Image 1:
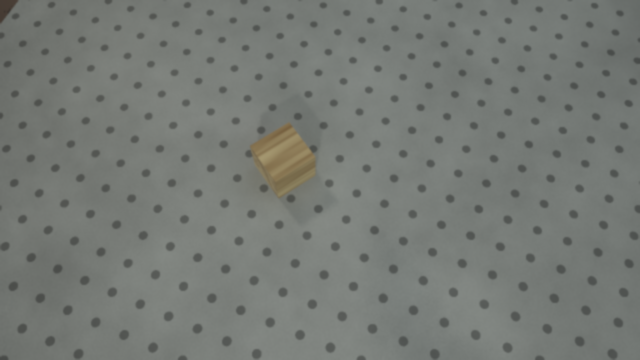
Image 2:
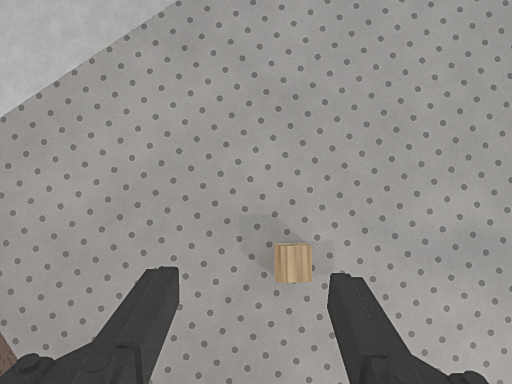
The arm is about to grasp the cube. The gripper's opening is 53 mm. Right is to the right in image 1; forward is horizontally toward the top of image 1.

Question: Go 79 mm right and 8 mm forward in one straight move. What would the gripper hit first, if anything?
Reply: Nothing
